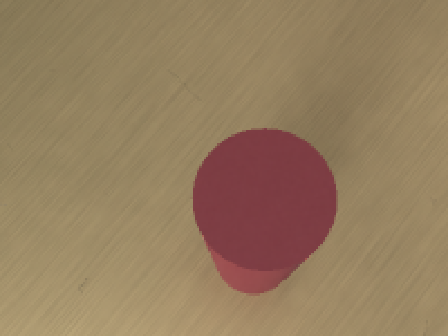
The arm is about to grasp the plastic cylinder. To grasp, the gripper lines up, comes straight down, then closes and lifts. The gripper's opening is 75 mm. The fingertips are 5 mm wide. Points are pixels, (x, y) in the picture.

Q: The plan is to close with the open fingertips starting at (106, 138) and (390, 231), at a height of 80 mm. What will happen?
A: It's held firmly, and lifts cleanly.
